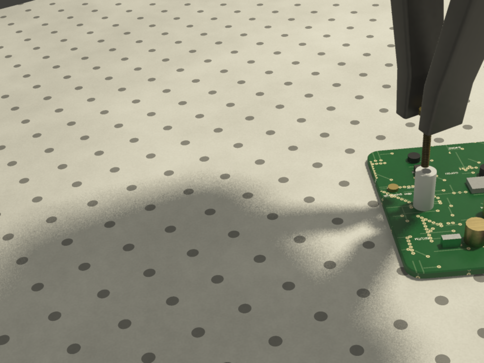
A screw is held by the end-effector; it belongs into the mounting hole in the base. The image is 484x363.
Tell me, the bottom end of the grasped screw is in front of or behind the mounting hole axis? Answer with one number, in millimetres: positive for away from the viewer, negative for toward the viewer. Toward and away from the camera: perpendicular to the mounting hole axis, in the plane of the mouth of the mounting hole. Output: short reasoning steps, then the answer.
Tip at (424, 166), mounting hole at (426, 171)
Gap along the axis ≈ 2.5 mm
Pushed straight in, it lands at (424, 171)
Its miss has a component of 0.9 px toward the viewer
Scale that way ≈ 1.5 px/mm
Offset = 0.9 / 1.5 = 0.6 mm
Answer: -0.6
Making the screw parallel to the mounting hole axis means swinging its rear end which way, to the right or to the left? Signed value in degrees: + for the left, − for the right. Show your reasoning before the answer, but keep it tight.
Tip at (424, 166)
10 mm back along its center line: (426, 142)
If it were straight, that would be at (426, 142)
The difference has a component of 0.1 px to the left
At about 2.88 px/mm, that's 0.1 / 2.88 = 0.0 mm
Its rear end leans asin(0.0 / 10) = 0° that way
Answer: 0
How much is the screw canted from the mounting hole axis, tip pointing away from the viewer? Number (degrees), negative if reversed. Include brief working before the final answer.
If it were straight, the screw would be seen about 57° from end-on
It's seen about 60° from end-on
Its rear end leans 60 - 57 = 3° away from the viewer, so its tip points toward the viewer
Answer: -3
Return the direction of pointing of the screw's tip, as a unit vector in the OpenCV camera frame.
[0.07, 0.86, 0.51]
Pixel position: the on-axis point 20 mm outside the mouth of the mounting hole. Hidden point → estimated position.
(430, 123)
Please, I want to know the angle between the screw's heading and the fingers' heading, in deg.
6 degrees
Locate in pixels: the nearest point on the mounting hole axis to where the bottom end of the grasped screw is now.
(426, 165)
